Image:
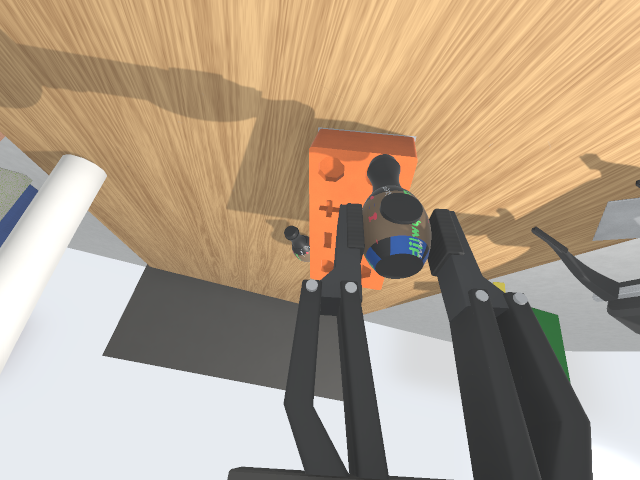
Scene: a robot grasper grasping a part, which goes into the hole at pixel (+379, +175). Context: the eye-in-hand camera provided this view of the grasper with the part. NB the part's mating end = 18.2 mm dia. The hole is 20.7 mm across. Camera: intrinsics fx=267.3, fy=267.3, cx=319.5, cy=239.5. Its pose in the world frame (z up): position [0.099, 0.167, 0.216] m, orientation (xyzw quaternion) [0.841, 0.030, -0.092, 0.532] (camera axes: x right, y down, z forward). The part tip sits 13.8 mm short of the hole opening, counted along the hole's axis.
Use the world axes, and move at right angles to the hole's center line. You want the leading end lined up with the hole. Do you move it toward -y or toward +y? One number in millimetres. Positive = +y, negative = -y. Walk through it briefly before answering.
Move to the right ≈ -2.0 mm, along [0.99, 0.11, -0.04]
Move away from the viewer ≈ 14.5 mm, along [0.12, -0.92, 0.37]
y: -2.0 × 0.11 + 14.5 × -0.92 = -13.6 mm
=> -13.6

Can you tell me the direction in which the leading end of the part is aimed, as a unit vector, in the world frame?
[-0.14, -0.22, -0.96]

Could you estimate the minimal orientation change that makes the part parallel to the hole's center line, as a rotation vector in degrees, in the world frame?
[-9, -8, 3]

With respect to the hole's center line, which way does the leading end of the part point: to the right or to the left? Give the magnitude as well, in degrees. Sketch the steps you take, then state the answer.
Leading end at (382, 165)
50 mm back along its center line: (391, 221)
If it were straight, that would be at (380, 209)
The difference has a component of 12.3 px to the right
At about 1.93 px/mm, that's 12.3 / 1.93 = 6.4 mm
Its rear end leans asin(6.4 / 50) = 7° that way, so its leading end points to the left
=> 7° left

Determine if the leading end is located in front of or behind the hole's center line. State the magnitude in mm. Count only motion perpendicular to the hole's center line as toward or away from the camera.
14.5 mm in front

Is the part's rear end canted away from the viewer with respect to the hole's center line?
yes

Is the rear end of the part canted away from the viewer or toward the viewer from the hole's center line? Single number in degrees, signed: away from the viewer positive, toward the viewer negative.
10
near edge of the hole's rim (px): (379, 161)
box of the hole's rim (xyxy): [364, 161, 393, 187]
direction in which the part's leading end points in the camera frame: [0.05, -0.78, 0.62]
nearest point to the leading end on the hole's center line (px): (378, 184)
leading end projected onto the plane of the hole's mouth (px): (383, 156)
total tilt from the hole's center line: 12°
